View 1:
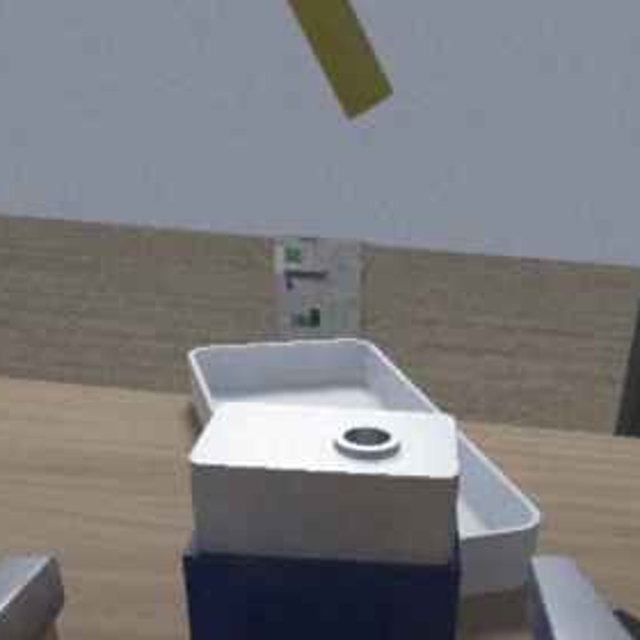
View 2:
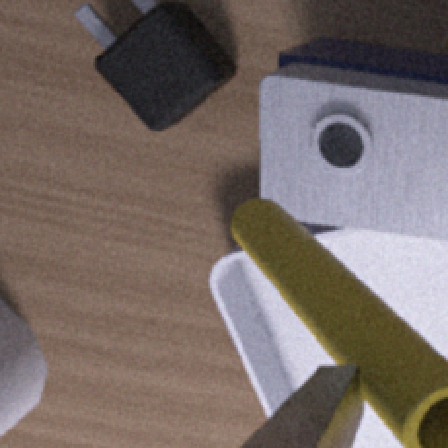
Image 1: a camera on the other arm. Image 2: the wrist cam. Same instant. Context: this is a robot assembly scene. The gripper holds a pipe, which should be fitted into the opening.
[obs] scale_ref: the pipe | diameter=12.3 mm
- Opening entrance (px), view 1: x=367, y=436
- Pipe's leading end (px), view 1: x=370, y=105
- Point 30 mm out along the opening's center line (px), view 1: x=370, y=331
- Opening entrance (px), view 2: x=341, y=145
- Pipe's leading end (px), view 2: x=260, y=225
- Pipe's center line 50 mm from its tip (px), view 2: x=334, y=304
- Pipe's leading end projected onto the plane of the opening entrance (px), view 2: x=345, y=145
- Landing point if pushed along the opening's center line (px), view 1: x=362, y=436
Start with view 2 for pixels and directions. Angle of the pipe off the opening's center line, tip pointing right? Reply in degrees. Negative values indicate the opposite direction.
-31
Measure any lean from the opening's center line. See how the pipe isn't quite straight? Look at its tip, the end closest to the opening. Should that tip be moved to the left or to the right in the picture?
Right
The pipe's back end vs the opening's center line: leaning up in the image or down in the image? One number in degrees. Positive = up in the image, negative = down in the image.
-1
